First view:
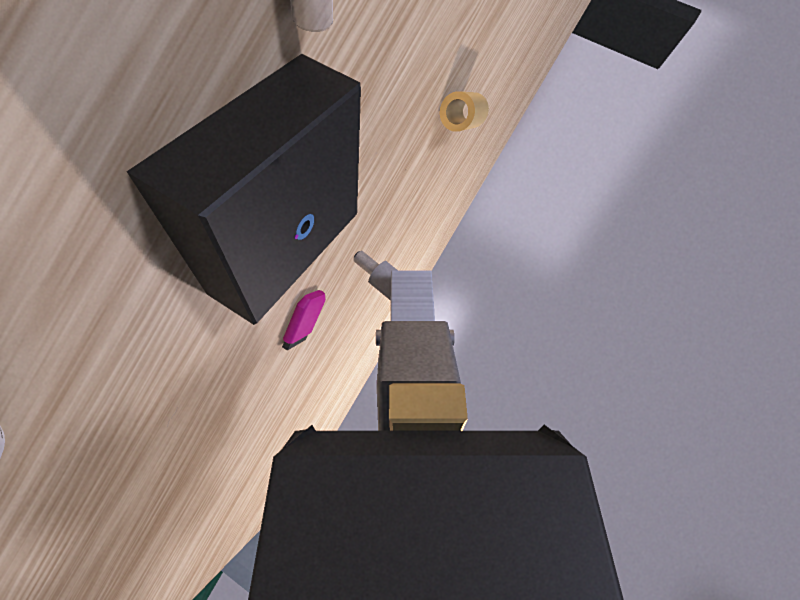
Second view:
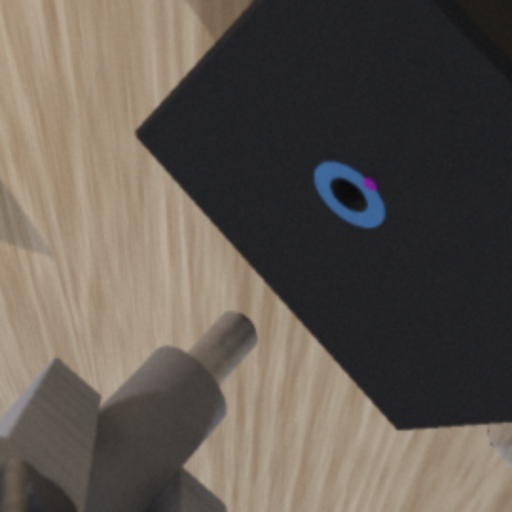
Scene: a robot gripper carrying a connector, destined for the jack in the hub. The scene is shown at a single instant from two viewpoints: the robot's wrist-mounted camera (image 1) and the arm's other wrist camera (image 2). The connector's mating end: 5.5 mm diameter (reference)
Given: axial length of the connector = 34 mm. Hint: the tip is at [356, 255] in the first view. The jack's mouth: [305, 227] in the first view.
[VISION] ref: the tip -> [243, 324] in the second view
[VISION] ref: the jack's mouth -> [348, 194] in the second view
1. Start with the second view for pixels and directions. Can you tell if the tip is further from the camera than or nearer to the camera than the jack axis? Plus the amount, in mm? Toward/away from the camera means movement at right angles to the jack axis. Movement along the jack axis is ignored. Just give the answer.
further, 0.3 mm

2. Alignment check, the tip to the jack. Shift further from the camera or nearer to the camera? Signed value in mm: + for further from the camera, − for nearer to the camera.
-0.3

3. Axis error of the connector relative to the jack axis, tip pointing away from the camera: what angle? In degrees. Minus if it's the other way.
8.7
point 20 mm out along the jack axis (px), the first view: [346, 250]
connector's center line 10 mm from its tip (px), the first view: [375, 270]
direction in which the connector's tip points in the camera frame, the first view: [-0.76, -0.62, 0.19]
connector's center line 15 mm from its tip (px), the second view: [168, 407]
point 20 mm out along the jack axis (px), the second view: [261, 290]
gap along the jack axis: 25.0 mm
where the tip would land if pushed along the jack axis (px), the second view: [354, 201]
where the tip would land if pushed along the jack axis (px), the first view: [305, 225]

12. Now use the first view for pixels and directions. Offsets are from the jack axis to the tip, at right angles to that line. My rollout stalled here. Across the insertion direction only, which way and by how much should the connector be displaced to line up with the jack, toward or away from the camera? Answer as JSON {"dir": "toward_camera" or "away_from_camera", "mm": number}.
{"dir": "away_from_camera", "mm": 1.0}

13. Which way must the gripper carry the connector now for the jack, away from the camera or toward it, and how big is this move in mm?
Away from the camera, 1.0 mm.
